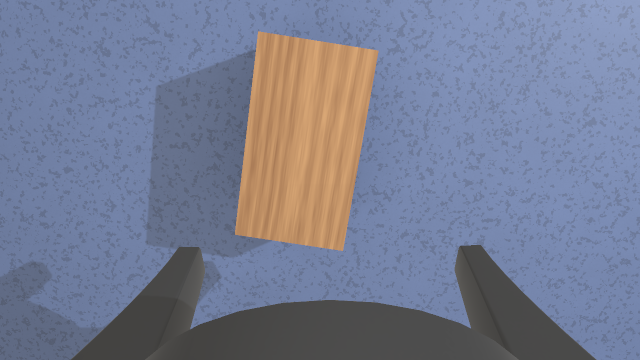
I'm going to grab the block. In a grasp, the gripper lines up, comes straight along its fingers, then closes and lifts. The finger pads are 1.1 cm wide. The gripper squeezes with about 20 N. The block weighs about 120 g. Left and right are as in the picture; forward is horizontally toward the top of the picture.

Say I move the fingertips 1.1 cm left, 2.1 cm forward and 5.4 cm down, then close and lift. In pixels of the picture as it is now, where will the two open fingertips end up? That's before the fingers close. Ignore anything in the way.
[210, 159] and [397, 157]

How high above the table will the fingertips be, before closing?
4.5 cm

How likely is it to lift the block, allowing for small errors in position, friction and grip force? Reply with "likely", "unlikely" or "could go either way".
likely

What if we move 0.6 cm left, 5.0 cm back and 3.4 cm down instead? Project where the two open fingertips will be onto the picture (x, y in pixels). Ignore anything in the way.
[218, 338] and [408, 337]

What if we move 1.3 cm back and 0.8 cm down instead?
[211, 284] and [446, 283]

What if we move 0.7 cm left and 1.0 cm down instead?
[190, 246] and [427, 245]

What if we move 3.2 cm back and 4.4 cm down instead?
[236, 285] and [421, 285]
